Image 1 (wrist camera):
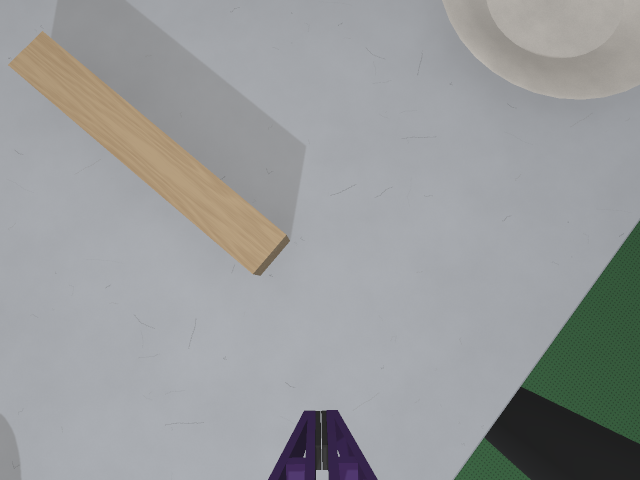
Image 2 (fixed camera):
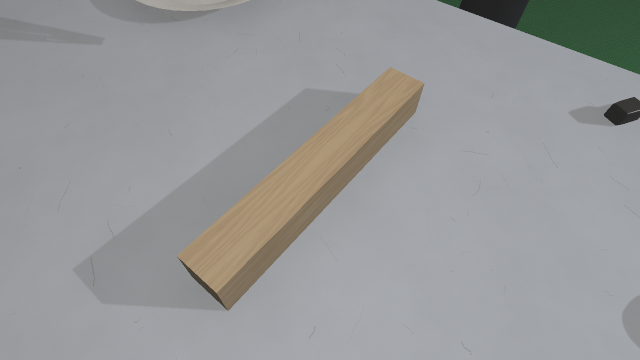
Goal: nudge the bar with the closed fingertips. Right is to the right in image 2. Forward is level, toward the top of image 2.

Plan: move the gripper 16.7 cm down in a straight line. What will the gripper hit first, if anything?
The table
